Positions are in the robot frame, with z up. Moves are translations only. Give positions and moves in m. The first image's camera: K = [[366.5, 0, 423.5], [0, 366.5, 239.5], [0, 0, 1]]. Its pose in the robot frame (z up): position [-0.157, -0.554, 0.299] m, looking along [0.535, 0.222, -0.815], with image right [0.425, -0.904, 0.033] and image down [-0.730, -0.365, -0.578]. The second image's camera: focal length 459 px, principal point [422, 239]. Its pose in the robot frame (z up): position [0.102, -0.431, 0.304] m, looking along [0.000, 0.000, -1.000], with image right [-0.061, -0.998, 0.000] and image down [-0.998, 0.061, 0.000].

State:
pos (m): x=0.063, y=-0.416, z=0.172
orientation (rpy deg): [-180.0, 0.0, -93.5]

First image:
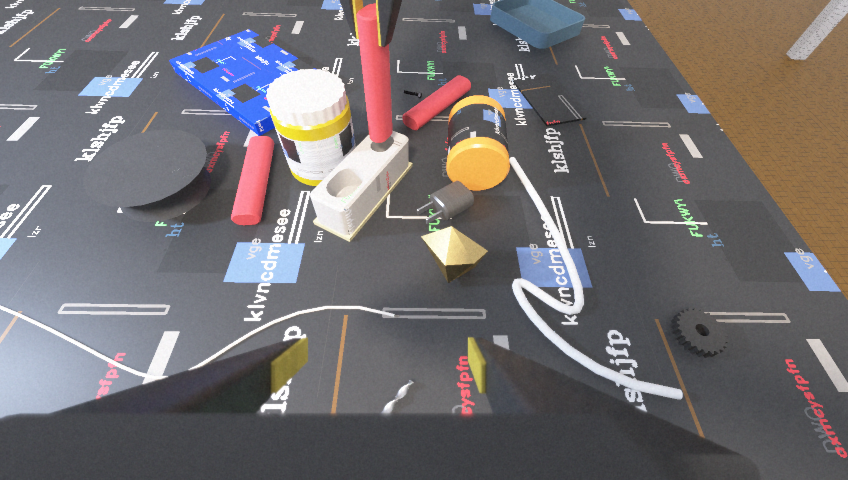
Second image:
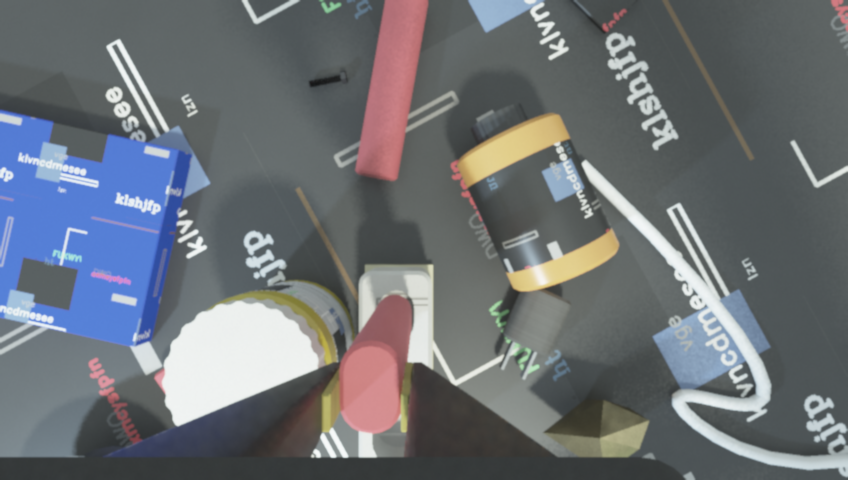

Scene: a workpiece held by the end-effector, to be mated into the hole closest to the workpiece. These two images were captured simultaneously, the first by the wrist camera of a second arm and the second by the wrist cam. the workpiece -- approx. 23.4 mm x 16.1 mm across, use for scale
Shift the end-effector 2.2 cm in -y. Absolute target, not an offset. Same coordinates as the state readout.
x=0.063, y=-0.438, z=0.172
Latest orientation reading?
[-180.0, 0.0, -93.5]
